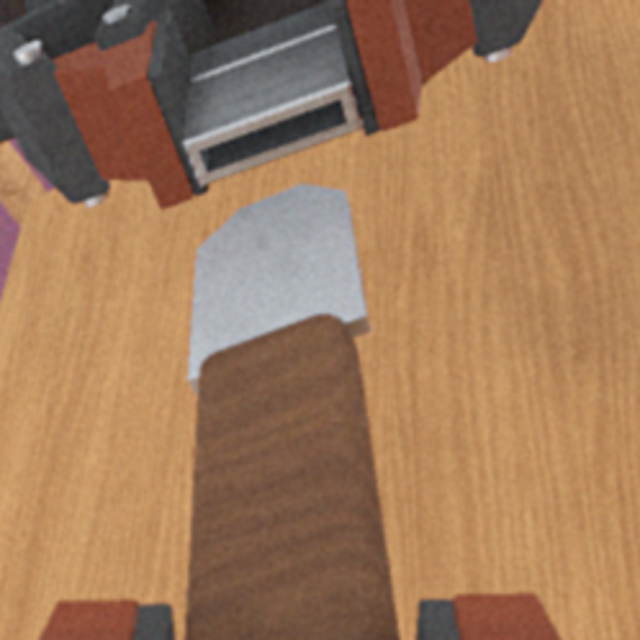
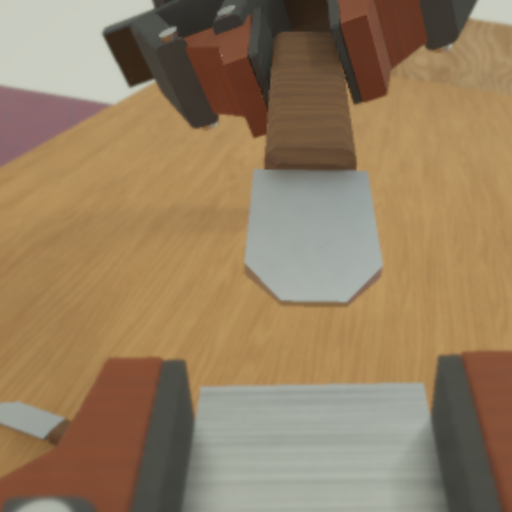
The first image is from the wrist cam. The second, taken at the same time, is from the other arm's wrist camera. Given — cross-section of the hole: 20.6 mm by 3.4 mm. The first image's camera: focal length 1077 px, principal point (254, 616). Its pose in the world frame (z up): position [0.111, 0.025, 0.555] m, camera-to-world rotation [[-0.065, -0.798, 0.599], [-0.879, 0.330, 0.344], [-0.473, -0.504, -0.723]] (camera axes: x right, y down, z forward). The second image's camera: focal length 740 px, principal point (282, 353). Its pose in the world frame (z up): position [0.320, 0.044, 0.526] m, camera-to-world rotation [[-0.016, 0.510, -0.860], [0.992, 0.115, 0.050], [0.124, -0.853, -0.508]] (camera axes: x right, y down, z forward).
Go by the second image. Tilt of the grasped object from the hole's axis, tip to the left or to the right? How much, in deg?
0°
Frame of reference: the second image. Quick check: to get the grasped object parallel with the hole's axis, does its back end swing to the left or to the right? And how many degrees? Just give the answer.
0°
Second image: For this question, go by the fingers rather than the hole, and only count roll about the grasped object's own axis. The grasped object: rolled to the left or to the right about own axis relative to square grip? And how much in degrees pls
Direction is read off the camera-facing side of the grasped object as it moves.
20° right
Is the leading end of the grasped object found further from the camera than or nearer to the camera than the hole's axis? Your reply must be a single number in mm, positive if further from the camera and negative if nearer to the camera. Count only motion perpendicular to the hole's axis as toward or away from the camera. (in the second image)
0.2
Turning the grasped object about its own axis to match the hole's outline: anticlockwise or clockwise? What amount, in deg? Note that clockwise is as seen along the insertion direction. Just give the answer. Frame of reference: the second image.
3° clockwise
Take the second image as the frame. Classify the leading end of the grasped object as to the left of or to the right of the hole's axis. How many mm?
0.6 mm right
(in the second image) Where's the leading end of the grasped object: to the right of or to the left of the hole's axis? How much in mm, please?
0.6 mm right
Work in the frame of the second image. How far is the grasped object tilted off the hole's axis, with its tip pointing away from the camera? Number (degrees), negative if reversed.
0
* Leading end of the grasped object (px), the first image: (271, 199)
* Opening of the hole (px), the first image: (272, 136)
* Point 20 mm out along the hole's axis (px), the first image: (275, 199)
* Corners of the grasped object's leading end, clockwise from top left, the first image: (238, 209), (301, 183), (304, 190), (241, 216)
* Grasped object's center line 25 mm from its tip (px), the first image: (275, 297)
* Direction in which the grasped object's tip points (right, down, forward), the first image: [-0.01, -0.70, 0.71]
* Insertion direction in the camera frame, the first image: [-0.01, -0.71, 0.71]
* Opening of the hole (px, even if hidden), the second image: (311, 404)
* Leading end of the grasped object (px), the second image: (314, 303)
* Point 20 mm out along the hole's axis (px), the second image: (309, 299)
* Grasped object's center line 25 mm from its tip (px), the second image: (311, 210)
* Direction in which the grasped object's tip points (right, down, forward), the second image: [-0.02, 0.64, -0.77]
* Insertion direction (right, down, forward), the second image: [-0.02, 0.64, -0.77]
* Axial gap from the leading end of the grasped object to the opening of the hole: 19.3 mm
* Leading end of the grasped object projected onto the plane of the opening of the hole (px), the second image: (317, 405)
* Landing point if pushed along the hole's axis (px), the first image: (268, 139)
